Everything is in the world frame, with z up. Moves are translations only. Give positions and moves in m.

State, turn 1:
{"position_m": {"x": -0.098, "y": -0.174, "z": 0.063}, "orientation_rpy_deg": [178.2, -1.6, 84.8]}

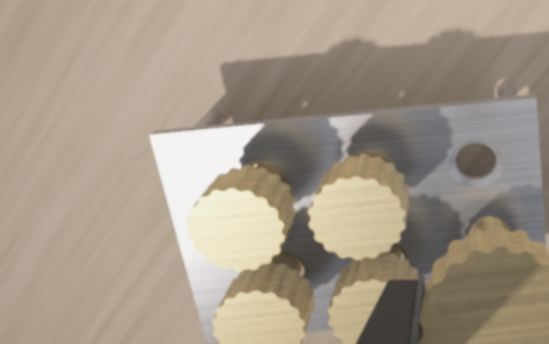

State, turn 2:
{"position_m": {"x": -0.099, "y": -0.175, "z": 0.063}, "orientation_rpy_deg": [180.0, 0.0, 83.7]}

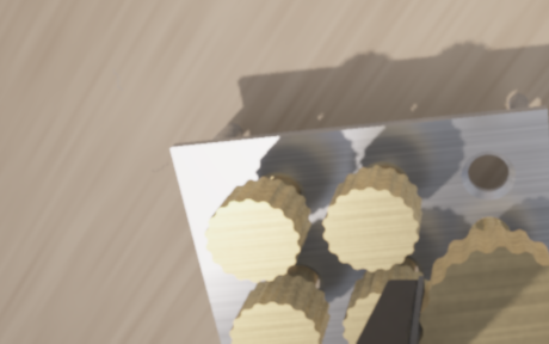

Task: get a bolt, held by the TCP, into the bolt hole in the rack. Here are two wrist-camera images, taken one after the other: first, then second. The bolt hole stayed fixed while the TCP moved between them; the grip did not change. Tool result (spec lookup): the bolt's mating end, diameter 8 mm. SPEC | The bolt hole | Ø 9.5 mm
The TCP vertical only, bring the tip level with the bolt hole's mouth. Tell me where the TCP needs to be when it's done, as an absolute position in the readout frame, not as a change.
{"x": -0.099, "y": -0.175, "z": 0.038}
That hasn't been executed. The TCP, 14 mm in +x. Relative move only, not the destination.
{"x": 0.014, "y": 0.000, "z": 0.000}
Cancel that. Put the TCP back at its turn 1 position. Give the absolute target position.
{"x": -0.098, "y": -0.174, "z": 0.063}
